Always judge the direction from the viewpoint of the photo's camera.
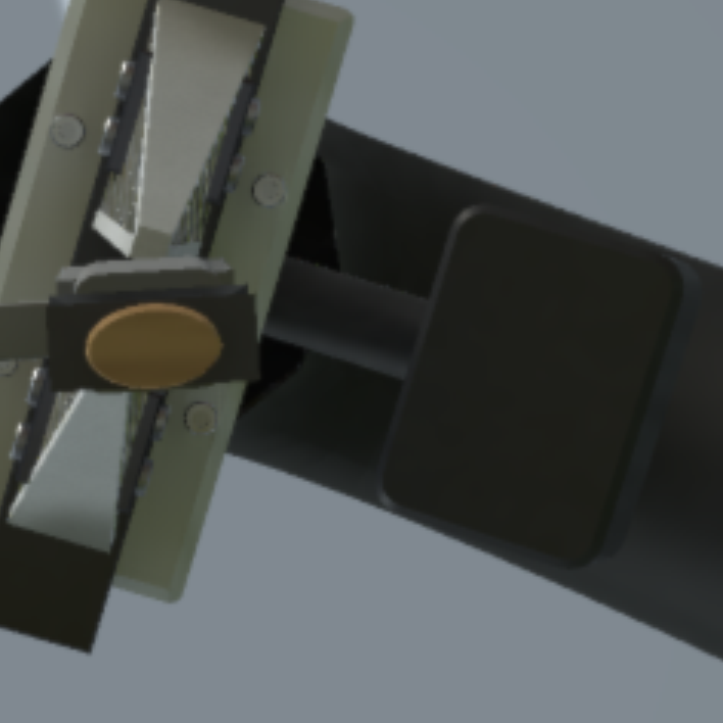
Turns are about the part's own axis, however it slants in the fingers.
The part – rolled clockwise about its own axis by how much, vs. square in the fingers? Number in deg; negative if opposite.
-19.7
